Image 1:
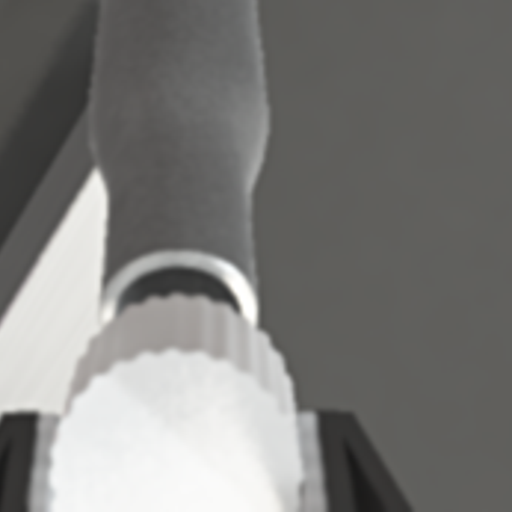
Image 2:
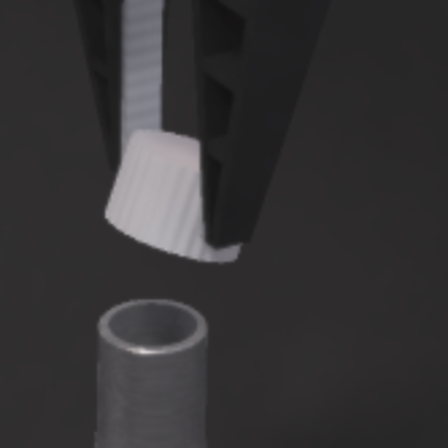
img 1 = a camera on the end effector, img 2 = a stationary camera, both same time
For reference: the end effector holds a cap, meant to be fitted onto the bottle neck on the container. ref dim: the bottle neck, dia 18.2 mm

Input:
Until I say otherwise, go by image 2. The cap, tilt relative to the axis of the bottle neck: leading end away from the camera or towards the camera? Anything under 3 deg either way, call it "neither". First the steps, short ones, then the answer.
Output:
If it were straight, the cap would be seen about 62° from end-on
It's seen about 76° from end-on
Its tail end leans 76 - 62 = 14° away from the camera, so its leading end points towards the camera
=> towards

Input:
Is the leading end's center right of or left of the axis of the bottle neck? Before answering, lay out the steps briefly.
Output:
Leading end at (170, 235), bottle neck at (152, 324)
Gap along the axis ≈ 16.0 mm
Pushed straight on, it lands at (169, 320)
Its miss has a component of 16.2 px right
Scale that way ≈ 6.02 px/mm
Offset = 16.2 / 6.02 = 2.7 mm
=> right

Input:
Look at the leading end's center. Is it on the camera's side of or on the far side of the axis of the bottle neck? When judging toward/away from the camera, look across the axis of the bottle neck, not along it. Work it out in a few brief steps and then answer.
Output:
Image 2: leading end at (170, 235), bottle neck at (152, 324)
Image 1: leading end at (180, 408), bottle neck at (178, 318)
Let g be the gap along the axis, d the offset away from image 2's camera, and s the offset to the right in image 2
s ≈ 2.7 mm
In image 2 it looks 14.7 mm out along the axis: 0.87 g + 0.49 d = 14.7
In image 1 it looks 0.2 mm across the axis (right is positive): -0.85 d + 0.53 s = 0.2
Solving: g = 16.1 mm, d = 1.4 mm
=> far side

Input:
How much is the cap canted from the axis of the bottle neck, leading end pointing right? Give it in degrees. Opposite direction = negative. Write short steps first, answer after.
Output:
Leading end at (170, 235)
10 mm back along its center line: (190, 178)
If it were straight, that would be at (172, 180)
The difference has a component of 18.0 px right
At about 6.09 px/mm, that's 18.0 / 6.09 = 3.0 mm
Its tail end leans asin(3.0 / 10) = 17° that way, so its leading end points left
=> -17
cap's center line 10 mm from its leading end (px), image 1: (177, 455)
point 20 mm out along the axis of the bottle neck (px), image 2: (154, 217)
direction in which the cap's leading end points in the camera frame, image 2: [-0.32, 0.94, 0.11]
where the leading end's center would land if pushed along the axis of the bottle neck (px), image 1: (180, 296)
